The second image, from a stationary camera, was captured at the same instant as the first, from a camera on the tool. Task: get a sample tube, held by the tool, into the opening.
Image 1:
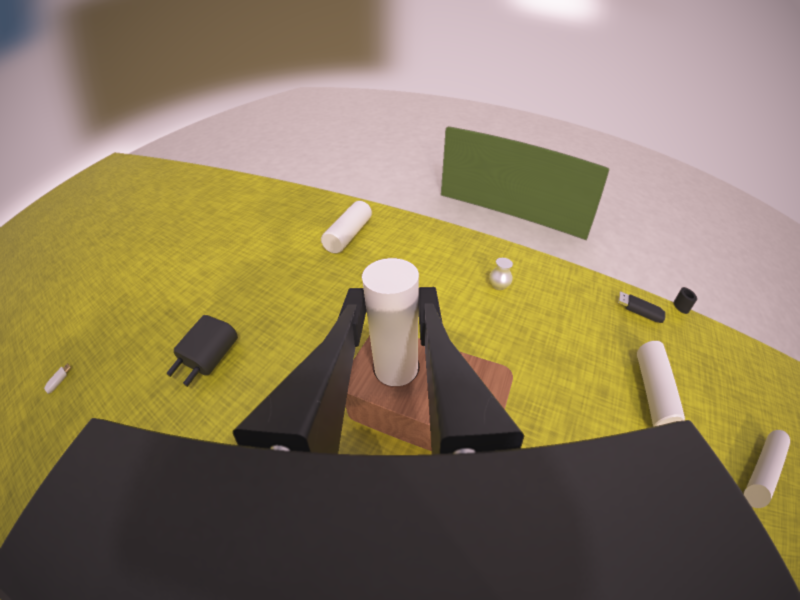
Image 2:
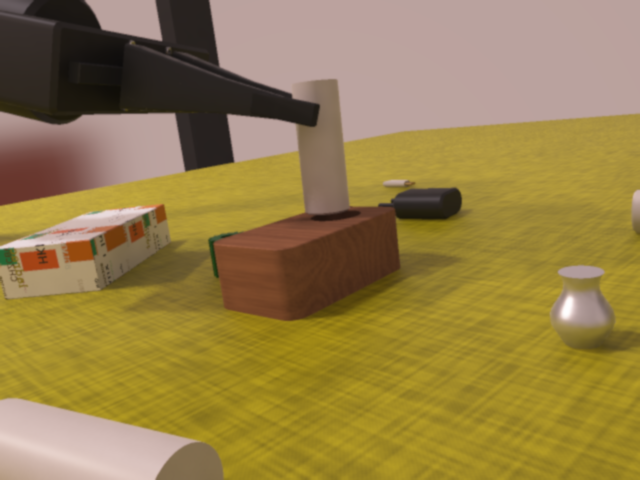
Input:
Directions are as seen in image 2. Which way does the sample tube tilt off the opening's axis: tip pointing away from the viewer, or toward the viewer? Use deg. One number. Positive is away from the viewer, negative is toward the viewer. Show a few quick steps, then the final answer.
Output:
If it were straight, the sample tube would be seen about 80° from end-on
It's seen about 82° from end-on
Its top leans 82 - 80 = 2° away from the viewer, so its tip points toward the viewer
Answer: -2

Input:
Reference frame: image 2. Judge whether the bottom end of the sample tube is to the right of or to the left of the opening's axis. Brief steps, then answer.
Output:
Tip at (327, 211), opening at (335, 215)
Gap along the axis ≈ 2.4 mm
Pushed straight in, it lands at (328, 216)
Its miss has a component of 7.6 px to the left
Scale that way ≈ 1.96 px/mm
Offset = 7.6 / 1.96 = 3.9 mm
Answer: Left

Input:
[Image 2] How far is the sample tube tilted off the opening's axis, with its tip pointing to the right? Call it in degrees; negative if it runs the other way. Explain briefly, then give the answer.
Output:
Tip at (327, 211)
50 mm back along its center line: (317, 111)
If it were straight, that would be at (315, 112)
The difference has a component of 2.0 px to the right
At about 2.03 px/mm, that's 2.0 / 2.03 = 1.0 mm
Its top leans asin(1.0 / 50) = 1° that way, so its tip points to the left
Answer: -1
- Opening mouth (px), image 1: (396, 366)
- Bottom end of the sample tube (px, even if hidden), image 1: (396, 369)
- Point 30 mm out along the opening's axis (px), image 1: (395, 329)
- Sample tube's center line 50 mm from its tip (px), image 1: (391, 300)
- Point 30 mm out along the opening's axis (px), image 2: (328, 156)
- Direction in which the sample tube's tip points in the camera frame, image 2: [0.10, 0.98, 0.19]
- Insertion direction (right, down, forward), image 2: [0.12, 0.97, 0.22]
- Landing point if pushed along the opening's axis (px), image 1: (396, 372)
